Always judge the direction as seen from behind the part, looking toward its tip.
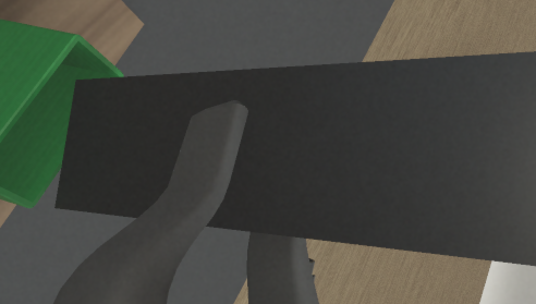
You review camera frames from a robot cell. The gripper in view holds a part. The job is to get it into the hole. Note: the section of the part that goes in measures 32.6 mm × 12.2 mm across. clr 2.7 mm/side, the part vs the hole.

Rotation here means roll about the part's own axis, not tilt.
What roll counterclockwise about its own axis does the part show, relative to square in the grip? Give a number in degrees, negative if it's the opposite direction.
+24

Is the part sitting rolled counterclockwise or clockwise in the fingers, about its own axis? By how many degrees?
Counterclockwise, 24 degrees
